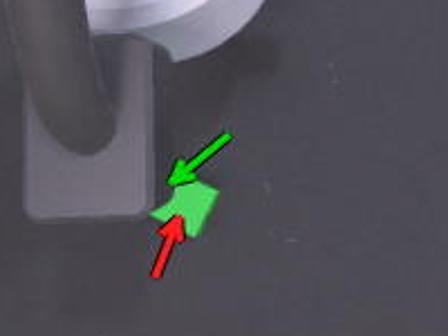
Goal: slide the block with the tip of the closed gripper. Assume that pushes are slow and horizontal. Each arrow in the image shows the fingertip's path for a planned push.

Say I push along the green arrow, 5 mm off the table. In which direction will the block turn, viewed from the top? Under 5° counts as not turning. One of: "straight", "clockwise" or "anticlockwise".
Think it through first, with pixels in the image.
The push goes from (227, 136) to (173, 180).
In the image, it goes mostly left.
The center of mass is at (185, 202).
The push's line passes above the center of mass.
Pushing left, above the center of mass, turns it counterclockwise.
Answer: anticlockwise
